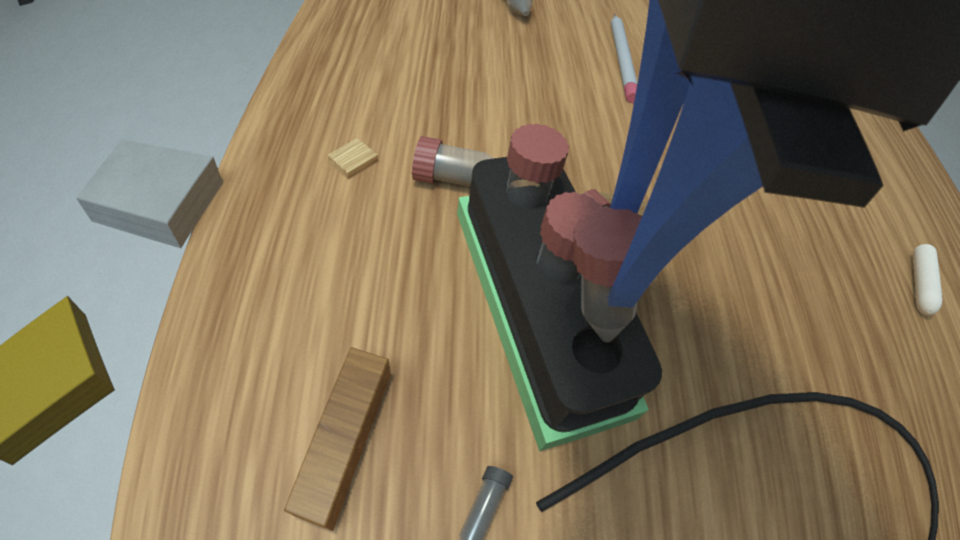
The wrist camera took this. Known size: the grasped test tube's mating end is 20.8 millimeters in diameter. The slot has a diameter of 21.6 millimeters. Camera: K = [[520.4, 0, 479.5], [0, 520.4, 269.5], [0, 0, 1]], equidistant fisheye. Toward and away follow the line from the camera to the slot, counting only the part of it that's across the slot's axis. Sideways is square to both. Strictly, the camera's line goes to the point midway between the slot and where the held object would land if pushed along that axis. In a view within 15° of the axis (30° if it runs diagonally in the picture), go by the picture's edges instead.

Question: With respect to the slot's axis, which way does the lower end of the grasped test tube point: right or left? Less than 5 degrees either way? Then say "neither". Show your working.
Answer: Lower end at (607, 336)
50 mm back along its center line: (612, 247)
If it were straight, that would be at (653, 267)
The difference has a component of 45.5 px left
At about 3.02 px/mm, that's 45.5 / 3.02 = 15.1 mm
Its back end leans asin(15.1 / 50) = 18° that way, so its lower end points right
Answer: right

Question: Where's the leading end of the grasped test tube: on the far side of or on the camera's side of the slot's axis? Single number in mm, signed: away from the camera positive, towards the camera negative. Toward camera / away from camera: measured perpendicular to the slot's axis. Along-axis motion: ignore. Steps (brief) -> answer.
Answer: Lower end at (607, 336), slot at (597, 348)
Gap along the axis ≈ 2.4 mm
Pushed straight in, it lands at (605, 339)
Its miss has a component of 12.0 px away from the camera
Scale that way ≈ 2.11 px/mm
Offset = 12.0 / 2.11 = 5.7 mm
Answer: 5.7

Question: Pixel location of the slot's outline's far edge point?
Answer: (610, 330)

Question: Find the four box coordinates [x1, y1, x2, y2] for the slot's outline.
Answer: [572, 325, 622, 373]

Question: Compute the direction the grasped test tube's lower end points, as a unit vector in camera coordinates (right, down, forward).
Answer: [0.15, 0.69, 0.71]

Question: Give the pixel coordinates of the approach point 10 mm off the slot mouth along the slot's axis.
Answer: (605, 337)
